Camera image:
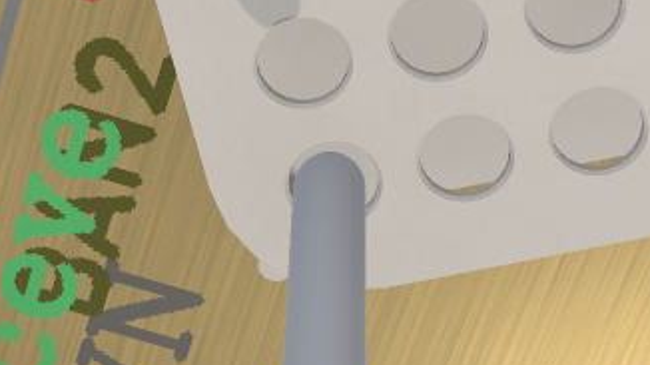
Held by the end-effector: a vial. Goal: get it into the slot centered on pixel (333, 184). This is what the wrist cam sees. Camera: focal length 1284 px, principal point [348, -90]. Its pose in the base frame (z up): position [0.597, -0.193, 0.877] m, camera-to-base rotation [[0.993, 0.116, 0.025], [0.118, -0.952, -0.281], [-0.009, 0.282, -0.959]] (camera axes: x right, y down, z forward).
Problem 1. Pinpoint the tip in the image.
[330, 161]

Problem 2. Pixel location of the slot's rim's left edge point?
[288, 182]

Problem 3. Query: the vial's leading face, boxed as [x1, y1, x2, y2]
[314, 150, 346, 173]

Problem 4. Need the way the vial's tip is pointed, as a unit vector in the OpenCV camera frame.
[0.01, -0.59, 0.81]

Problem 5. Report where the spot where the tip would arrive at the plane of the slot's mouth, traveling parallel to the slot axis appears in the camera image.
[331, 131]

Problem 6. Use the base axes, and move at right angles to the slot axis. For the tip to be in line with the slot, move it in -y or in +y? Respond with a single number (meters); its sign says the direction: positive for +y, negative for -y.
-0.0075

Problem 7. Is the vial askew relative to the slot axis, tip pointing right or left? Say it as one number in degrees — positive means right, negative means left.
-1

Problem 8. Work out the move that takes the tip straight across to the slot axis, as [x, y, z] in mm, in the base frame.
[1.1, -7.5, 0.0]

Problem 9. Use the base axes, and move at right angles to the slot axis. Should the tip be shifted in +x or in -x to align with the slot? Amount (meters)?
0.0011 m +x

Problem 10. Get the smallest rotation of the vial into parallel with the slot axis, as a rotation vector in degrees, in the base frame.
[-19, -2, 0]

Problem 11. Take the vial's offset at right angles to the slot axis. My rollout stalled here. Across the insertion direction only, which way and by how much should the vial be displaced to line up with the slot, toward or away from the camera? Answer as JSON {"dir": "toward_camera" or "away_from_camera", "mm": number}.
{"dir": "away_from_camera", "mm": 7.5}

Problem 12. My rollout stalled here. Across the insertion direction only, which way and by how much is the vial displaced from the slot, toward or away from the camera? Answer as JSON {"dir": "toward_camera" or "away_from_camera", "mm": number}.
{"dir": "toward_camera", "mm": 7.5}

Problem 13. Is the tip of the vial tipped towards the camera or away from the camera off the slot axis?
towards

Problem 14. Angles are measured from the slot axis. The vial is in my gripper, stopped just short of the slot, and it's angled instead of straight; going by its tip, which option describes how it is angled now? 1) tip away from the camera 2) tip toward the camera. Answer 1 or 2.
2
